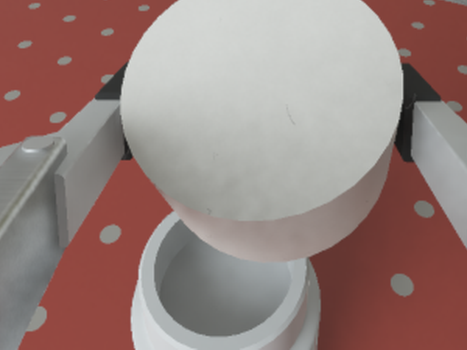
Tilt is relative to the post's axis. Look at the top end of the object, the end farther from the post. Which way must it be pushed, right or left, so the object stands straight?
Right

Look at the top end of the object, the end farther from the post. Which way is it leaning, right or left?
Left

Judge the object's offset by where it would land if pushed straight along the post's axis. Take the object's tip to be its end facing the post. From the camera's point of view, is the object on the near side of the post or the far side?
The near side.

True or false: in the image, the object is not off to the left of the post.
True

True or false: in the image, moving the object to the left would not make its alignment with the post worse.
True

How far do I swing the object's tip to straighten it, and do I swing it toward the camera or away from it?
20°, toward the camera
